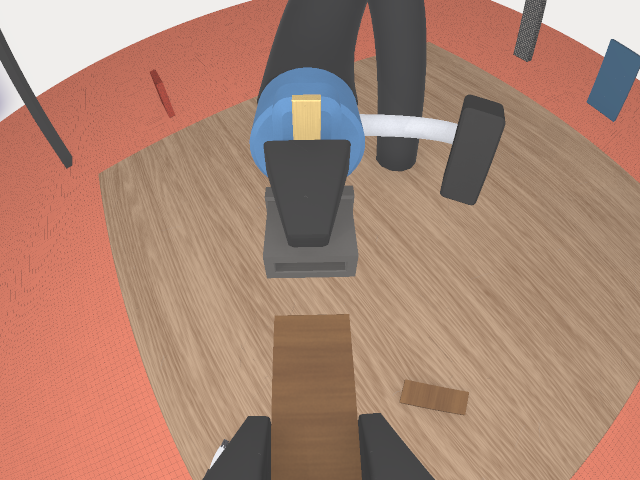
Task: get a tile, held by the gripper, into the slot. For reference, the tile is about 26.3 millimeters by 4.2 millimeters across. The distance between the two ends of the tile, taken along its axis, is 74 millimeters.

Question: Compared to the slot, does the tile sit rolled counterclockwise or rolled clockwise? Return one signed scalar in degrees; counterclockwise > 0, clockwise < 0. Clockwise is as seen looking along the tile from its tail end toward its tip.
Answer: 0

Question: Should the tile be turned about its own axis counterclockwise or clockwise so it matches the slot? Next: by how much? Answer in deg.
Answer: 0°

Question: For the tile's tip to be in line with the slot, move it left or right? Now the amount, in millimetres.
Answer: 0.0 mm

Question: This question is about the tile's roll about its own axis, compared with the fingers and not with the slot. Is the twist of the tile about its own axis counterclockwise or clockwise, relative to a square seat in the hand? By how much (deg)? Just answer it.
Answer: 0°

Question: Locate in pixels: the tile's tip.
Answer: [311, 317]

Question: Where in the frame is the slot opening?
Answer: [310, 267]

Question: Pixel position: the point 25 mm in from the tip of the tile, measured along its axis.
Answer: [313, 384]

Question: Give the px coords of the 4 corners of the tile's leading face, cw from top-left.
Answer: [274, 315], [349, 313], [348, 318], [275, 320]

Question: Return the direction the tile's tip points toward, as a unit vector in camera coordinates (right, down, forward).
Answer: [-0.03, -0.76, 0.65]

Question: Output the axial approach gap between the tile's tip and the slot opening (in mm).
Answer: 22.0 mm

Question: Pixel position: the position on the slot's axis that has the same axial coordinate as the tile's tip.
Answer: [311, 317]

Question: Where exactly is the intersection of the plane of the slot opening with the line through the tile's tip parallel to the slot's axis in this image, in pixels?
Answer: [310, 267]
